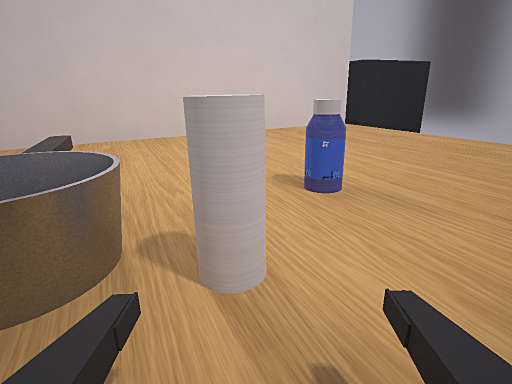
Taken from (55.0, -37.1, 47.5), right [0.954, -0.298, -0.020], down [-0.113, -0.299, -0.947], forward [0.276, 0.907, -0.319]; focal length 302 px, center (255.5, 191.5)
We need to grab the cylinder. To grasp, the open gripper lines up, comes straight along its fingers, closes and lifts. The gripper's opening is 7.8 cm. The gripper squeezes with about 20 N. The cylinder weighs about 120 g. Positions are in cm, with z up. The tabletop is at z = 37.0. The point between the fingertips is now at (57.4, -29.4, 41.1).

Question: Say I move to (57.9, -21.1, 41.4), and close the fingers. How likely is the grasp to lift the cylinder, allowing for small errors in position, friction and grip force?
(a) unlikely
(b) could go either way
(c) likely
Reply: c

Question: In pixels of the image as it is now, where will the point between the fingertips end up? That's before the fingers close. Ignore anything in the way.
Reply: (223, 204)

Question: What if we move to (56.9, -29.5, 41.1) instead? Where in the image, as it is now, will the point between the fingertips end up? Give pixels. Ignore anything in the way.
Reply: (247, 305)

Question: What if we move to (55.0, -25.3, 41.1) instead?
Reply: (176, 251)

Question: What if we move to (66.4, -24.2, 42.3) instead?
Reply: (387, 188)

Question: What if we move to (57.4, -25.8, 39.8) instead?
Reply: (236, 273)

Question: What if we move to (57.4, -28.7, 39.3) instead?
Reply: (256, 332)

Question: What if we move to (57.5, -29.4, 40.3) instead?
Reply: (264, 319)
